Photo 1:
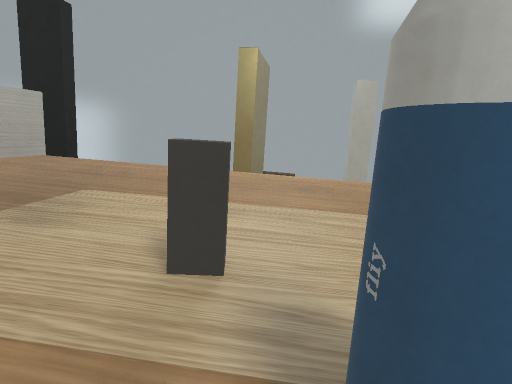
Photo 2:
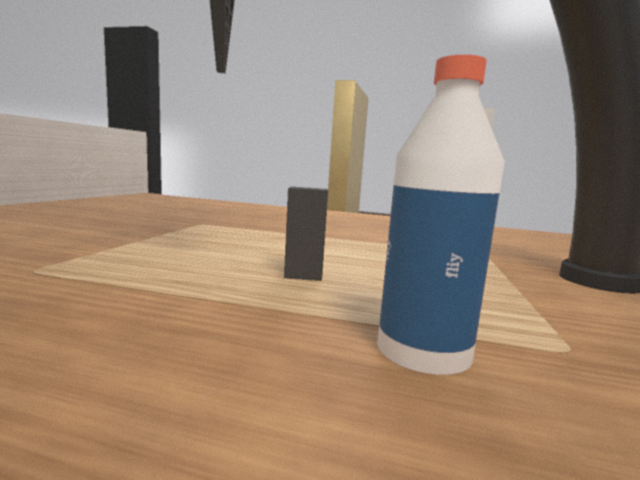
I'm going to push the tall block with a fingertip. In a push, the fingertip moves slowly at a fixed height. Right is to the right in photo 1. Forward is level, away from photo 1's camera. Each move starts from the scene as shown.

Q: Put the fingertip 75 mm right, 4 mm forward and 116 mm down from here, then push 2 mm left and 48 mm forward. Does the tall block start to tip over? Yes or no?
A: Yes

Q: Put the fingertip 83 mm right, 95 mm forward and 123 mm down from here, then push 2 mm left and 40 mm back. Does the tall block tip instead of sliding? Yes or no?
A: Yes

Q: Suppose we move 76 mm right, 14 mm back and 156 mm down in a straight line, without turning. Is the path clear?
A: Yes.

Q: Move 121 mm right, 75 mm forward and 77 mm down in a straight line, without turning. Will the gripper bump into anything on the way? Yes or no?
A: No
